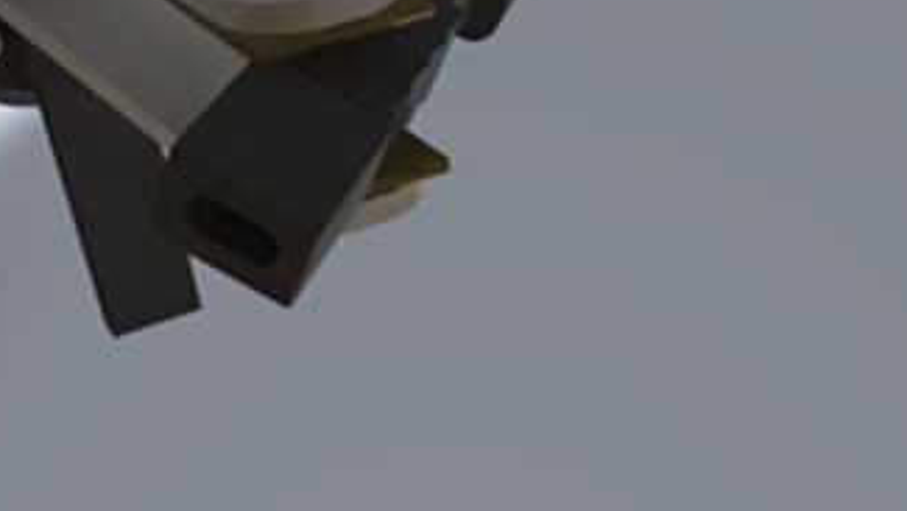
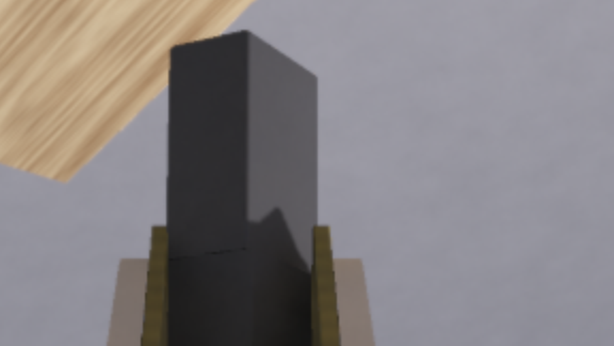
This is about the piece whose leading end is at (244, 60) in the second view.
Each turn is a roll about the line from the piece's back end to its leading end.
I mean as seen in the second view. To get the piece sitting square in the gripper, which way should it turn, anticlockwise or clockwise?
Clockwise

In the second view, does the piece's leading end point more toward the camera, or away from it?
Away

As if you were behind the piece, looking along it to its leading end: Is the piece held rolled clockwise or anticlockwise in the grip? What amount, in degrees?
Anticlockwise, 31 deg

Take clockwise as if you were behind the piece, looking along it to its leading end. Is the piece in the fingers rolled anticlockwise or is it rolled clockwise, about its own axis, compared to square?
Anticlockwise
